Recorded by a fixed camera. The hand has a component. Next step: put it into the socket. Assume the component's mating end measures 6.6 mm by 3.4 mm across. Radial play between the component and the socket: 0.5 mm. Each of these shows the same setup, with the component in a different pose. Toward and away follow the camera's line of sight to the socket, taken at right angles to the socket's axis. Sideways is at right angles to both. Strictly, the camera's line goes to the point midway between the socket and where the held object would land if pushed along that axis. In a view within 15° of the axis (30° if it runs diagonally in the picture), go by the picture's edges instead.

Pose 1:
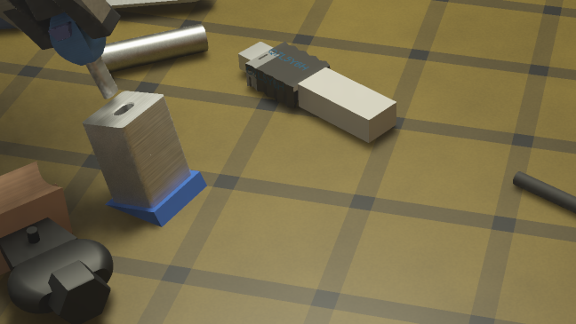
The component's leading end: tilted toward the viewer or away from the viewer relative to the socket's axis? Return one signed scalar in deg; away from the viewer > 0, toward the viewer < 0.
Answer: -8

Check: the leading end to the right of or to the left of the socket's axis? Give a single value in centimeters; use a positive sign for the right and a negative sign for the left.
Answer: -0.18

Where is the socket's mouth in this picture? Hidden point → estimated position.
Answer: [123, 108]

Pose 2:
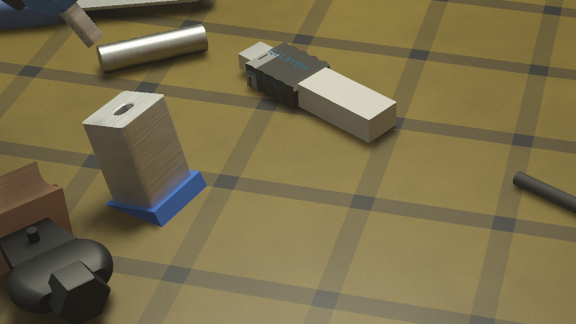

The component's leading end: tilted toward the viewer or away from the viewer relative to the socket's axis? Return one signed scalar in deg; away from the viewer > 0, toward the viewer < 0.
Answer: -14

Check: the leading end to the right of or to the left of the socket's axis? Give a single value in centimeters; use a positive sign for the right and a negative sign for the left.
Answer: -0.06

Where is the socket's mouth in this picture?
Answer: [123, 108]

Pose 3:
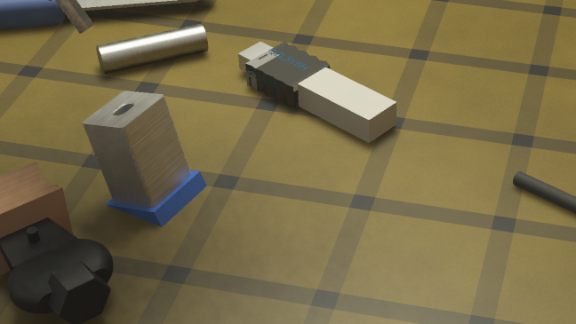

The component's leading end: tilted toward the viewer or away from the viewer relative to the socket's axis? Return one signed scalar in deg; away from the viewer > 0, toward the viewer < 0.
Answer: -20

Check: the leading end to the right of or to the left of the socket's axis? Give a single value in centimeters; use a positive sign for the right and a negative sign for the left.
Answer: -0.18

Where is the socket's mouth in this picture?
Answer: [123, 108]

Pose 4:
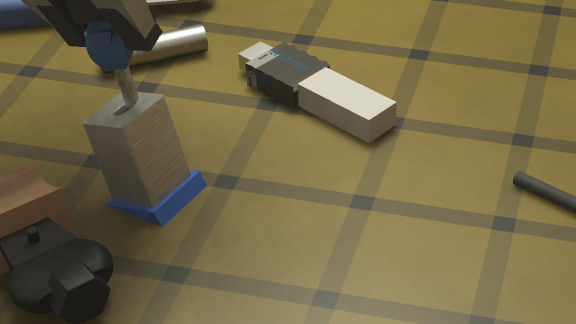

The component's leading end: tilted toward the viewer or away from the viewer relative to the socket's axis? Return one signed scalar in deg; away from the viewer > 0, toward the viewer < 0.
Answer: 2

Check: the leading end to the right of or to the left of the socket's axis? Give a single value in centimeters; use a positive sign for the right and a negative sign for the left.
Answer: 0.33

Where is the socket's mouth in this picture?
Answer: [123, 108]

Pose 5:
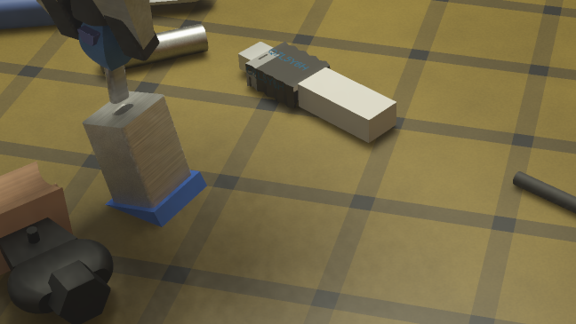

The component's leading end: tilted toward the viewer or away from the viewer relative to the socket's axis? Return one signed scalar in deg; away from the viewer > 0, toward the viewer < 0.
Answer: 10

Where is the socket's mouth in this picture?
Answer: [123, 108]

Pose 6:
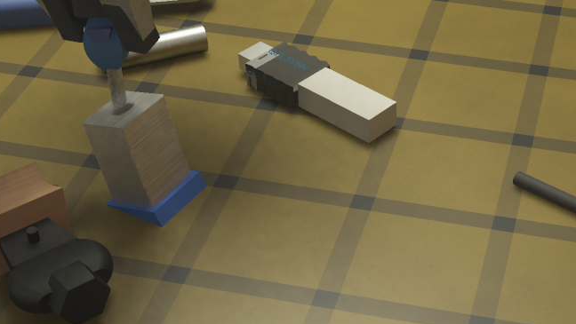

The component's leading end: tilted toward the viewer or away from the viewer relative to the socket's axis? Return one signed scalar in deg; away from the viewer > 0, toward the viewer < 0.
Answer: -1

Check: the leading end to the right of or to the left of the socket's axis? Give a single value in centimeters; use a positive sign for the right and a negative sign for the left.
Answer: -0.03

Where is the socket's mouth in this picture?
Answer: [123, 108]

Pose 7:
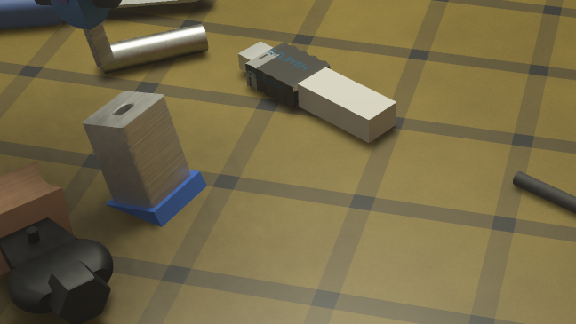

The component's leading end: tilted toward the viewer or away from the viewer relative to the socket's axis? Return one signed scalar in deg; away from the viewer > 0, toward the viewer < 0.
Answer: 0

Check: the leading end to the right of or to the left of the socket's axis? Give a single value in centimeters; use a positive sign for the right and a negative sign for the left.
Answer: 0.00

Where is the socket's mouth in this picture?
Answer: [123, 108]
